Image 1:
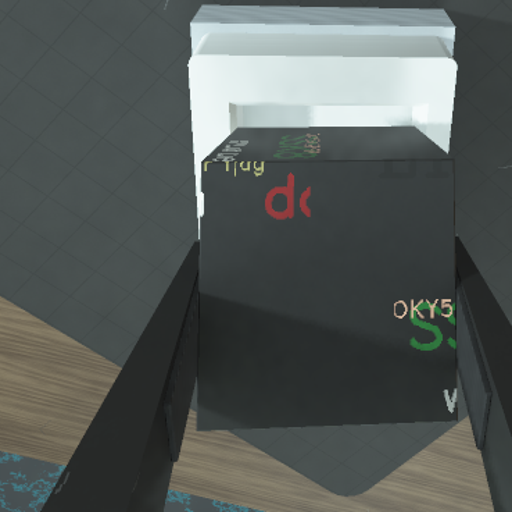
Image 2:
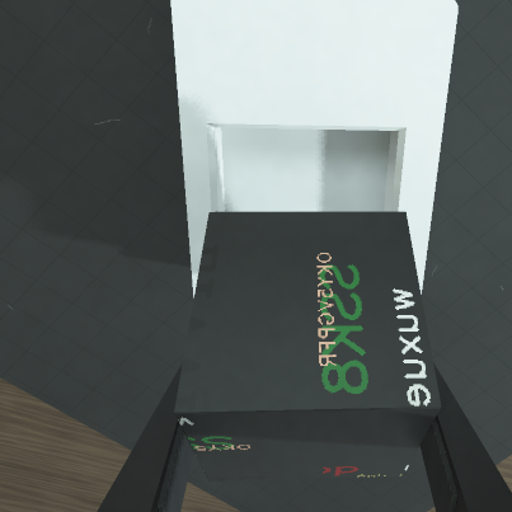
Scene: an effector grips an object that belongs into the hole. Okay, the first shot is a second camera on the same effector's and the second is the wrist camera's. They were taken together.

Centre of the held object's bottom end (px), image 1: [326, 217]
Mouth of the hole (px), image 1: [327, 187]
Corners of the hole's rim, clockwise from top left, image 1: [235, 107], [421, 109], [409, 258], [240, 259]
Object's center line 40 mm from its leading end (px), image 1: [328, 272]
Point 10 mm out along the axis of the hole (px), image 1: [327, 207]
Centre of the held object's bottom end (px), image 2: [307, 265]
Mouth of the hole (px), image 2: [305, 213]
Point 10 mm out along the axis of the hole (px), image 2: [305, 228]
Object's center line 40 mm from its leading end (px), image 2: [308, 406]
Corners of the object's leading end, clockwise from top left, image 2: [209, 211], [405, 210], [383, 306], [229, 308]
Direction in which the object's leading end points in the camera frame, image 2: [-0.03, -0.70, 0.72]
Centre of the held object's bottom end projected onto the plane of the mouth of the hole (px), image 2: [307, 227]
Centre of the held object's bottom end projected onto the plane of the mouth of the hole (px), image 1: [326, 173]

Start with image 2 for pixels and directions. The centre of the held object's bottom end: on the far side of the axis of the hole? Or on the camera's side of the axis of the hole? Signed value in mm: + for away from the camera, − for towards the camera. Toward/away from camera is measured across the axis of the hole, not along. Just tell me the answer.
5.7

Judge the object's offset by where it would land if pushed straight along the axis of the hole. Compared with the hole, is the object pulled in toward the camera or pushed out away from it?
Pushed out

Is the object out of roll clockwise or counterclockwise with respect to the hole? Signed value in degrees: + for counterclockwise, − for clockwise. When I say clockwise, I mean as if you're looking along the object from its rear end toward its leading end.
1

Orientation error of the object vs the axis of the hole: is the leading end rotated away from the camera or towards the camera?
Towards

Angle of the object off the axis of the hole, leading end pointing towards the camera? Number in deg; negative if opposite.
22

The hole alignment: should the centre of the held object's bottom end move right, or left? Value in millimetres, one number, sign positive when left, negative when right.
0.5

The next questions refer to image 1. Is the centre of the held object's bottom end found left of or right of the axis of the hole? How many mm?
Left, 0.5 mm
